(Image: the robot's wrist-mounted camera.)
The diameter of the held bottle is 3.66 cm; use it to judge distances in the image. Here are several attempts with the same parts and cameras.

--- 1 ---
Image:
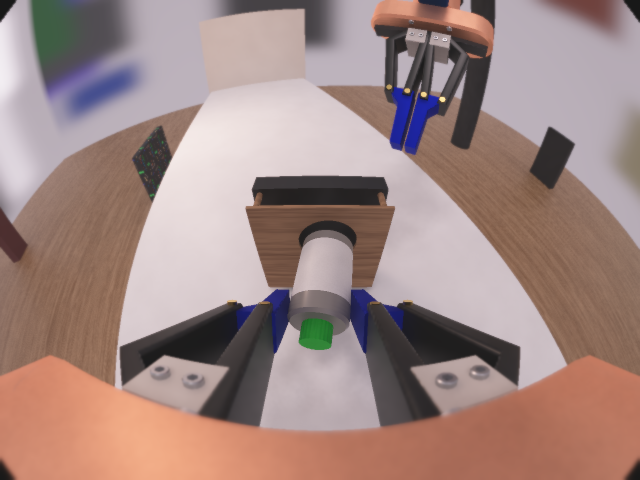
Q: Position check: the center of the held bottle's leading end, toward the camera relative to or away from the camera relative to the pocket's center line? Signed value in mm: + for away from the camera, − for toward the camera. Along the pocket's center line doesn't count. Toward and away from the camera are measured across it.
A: -5.1

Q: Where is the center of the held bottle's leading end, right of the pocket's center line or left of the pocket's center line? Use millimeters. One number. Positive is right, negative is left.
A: 0.2
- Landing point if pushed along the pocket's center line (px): (327, 237)
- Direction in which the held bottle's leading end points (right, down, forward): [0.12, -0.70, 0.71]

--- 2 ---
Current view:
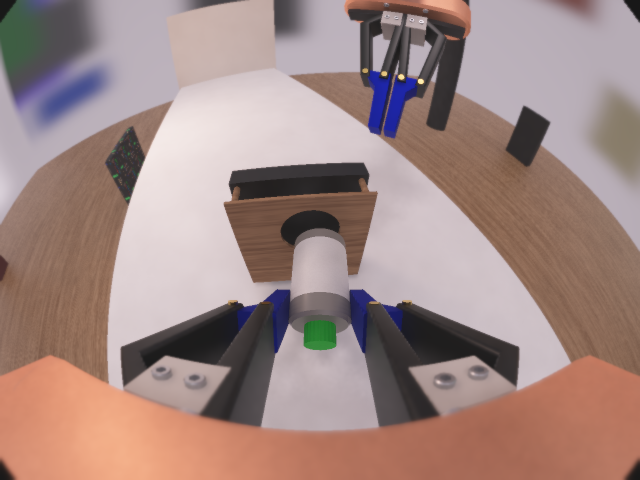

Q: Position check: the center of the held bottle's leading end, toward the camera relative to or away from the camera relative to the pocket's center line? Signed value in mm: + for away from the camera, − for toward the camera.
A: 1.1

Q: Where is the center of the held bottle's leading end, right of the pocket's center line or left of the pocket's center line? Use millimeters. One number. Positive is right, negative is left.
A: 5.7
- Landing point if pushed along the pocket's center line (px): (318, 232)
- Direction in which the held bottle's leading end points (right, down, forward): [0.00, -0.74, 0.68]

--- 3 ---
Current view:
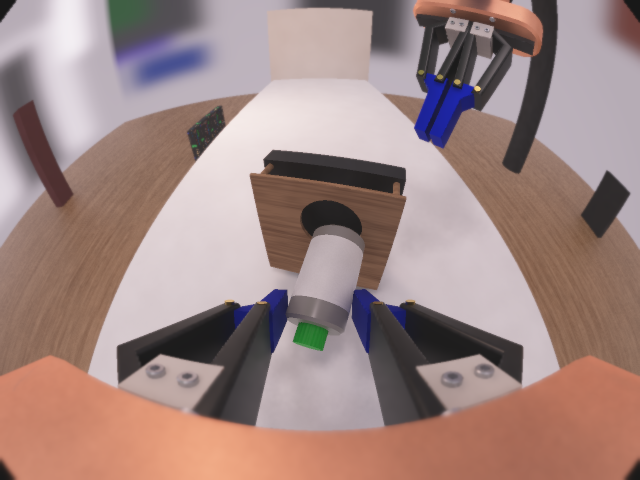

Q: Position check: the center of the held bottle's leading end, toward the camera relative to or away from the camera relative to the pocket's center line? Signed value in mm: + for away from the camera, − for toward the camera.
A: 1.5

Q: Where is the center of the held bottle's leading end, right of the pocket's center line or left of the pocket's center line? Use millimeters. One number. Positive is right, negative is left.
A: 8.9
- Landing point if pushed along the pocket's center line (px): (341, 231)
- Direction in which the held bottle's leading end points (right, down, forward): [0.27, -0.82, 0.50]

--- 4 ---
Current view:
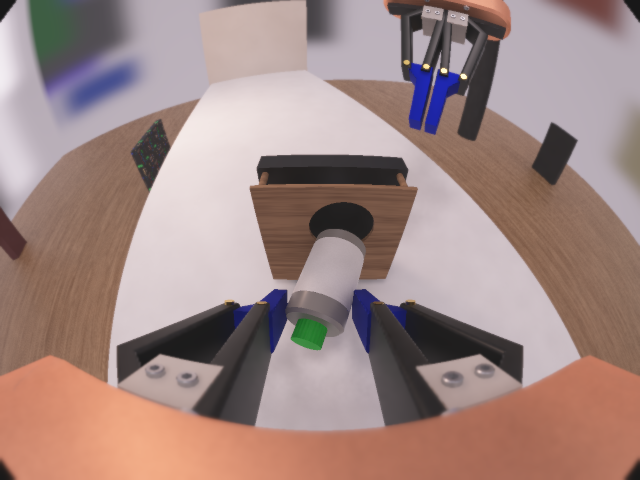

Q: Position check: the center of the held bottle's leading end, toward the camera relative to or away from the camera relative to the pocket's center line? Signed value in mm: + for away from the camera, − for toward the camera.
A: 12.7

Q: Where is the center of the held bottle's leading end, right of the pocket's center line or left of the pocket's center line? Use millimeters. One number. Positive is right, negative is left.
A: -1.3
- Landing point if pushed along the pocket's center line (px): (341, 239)
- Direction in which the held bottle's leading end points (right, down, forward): [0.31, -0.73, 0.61]

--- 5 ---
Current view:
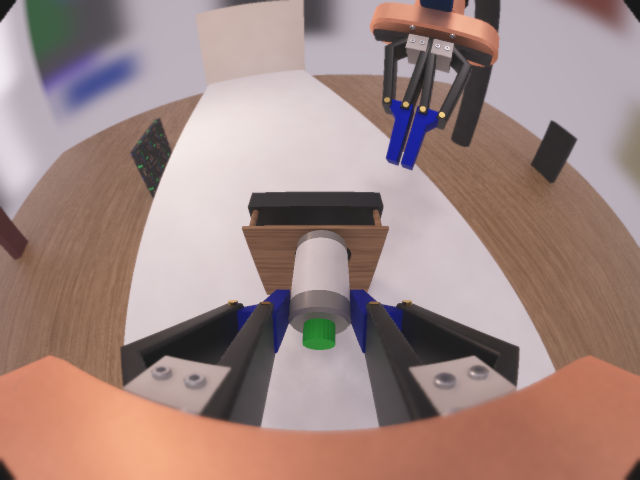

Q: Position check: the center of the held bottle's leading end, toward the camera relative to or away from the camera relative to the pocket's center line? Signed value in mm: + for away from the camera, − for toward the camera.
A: -16.8

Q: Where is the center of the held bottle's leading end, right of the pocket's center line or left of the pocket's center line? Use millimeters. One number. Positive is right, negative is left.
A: -0.8
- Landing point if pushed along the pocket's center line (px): (321, 244)
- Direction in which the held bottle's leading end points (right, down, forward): [0.03, -0.69, 0.72]
